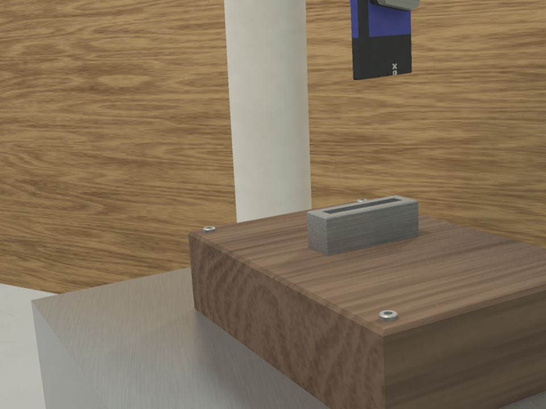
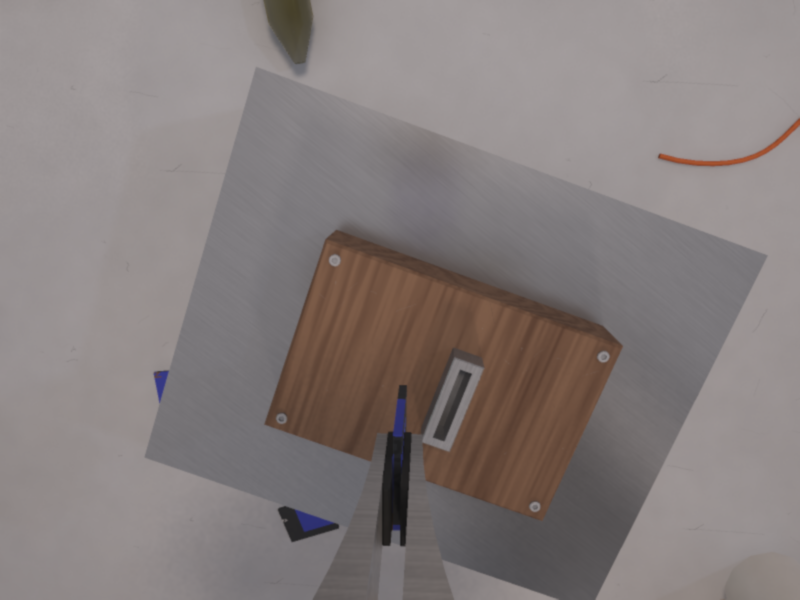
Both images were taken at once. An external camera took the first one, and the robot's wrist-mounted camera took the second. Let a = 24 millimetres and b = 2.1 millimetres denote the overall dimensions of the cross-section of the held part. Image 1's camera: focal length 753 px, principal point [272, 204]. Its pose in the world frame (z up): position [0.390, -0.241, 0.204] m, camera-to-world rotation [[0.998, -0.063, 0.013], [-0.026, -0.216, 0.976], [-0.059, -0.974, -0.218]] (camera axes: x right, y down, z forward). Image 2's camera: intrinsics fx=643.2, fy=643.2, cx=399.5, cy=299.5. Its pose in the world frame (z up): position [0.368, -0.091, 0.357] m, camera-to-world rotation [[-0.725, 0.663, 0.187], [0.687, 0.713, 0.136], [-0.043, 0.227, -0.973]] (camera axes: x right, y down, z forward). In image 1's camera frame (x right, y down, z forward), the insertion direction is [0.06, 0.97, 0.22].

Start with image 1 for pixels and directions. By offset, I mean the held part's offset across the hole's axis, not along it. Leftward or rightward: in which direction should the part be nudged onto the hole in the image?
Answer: Leftward

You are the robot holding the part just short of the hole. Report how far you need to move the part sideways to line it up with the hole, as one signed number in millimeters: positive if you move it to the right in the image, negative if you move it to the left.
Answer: -7 mm

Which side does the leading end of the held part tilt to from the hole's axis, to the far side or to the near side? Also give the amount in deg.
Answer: 0°

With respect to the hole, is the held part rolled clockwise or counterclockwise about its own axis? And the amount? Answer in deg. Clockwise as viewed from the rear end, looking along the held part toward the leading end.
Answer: 19° counterclockwise

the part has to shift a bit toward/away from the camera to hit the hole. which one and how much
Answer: away, 17 mm

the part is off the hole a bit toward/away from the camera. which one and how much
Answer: toward, 17 mm
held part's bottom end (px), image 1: [383, 76]
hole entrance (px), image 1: [363, 205]
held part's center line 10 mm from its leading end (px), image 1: [382, 37]
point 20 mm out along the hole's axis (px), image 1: [360, 138]
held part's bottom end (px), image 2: [402, 425]
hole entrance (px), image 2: [452, 406]
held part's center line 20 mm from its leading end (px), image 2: [399, 459]
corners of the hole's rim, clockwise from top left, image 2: [459, 369], [472, 373], [444, 441], [432, 437]
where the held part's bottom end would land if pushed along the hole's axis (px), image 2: [407, 377]
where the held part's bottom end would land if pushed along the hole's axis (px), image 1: [387, 218]

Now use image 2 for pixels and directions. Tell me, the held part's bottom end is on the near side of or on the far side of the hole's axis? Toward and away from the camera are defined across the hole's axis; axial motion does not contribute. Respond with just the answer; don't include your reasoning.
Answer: near side

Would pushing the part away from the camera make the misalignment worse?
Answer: No
